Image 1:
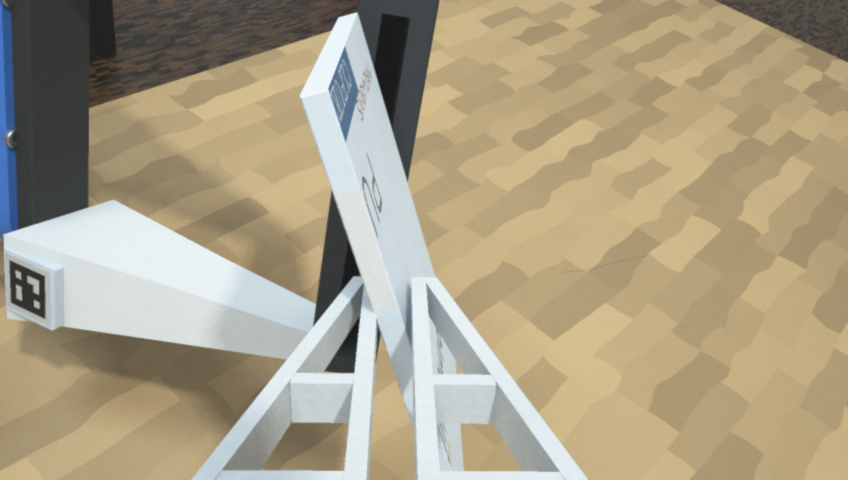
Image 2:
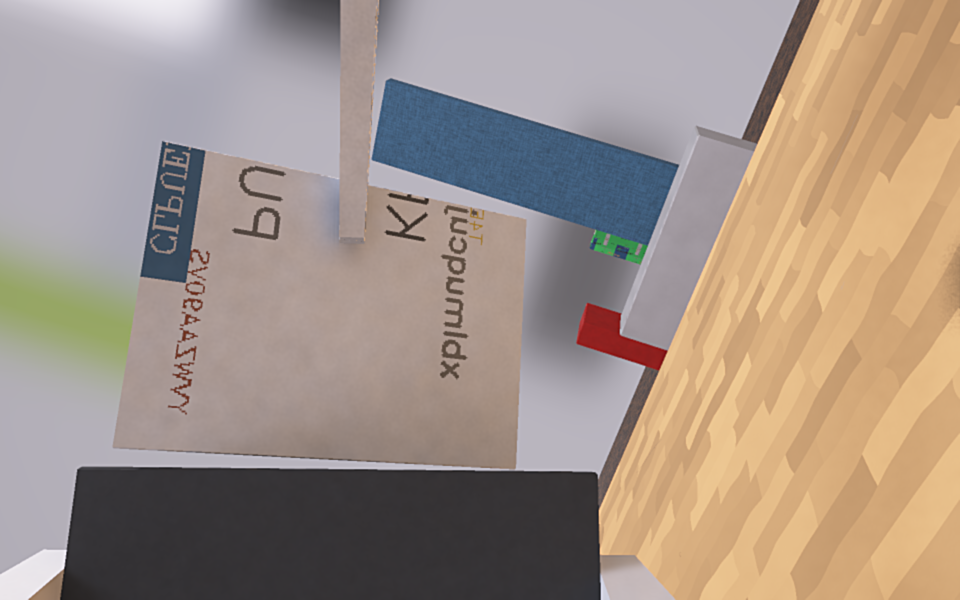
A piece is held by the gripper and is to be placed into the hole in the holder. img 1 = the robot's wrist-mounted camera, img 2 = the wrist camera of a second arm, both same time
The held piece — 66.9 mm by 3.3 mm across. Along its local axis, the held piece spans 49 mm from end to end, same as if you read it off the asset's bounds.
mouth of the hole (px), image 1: [367, 201]
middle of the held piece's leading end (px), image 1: [401, 194]
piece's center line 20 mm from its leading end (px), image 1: [399, 241]
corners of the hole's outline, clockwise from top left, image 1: [381, 13], [410, 18], [354, 357], [331, 354]
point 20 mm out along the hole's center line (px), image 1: [361, 244]
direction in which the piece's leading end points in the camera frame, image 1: [-0.01, -0.44, 0.90]
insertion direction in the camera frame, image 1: [-0.02, -0.40, 0.92]
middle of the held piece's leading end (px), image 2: [334, 460]
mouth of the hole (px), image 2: [346, 469]
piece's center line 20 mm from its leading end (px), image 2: [346, 341]
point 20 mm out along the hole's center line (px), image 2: [352, 344]
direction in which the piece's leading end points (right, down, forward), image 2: [-0.05, 0.97, -0.22]
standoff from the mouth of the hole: 1.4 mm
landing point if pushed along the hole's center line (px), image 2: [334, 468]
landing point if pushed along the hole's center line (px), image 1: [401, 191]
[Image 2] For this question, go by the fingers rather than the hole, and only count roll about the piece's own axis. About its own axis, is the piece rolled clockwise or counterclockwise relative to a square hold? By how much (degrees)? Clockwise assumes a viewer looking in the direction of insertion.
16 deg counterclockwise
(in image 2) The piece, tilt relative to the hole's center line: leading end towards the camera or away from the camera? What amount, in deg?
1 deg away
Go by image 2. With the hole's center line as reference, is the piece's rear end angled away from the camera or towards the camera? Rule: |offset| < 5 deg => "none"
none
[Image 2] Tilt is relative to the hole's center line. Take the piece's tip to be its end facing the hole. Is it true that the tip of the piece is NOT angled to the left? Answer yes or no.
no
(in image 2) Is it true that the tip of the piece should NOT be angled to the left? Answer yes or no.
yes
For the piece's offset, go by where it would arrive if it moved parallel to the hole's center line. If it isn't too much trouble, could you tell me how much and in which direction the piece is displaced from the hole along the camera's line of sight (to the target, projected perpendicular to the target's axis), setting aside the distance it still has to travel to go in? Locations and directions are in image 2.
6.5 mm away from the camera
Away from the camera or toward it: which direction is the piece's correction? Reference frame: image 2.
Toward the camera.
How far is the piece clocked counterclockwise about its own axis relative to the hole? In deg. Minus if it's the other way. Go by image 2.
25
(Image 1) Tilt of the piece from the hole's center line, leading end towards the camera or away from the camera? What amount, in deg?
2 deg towards
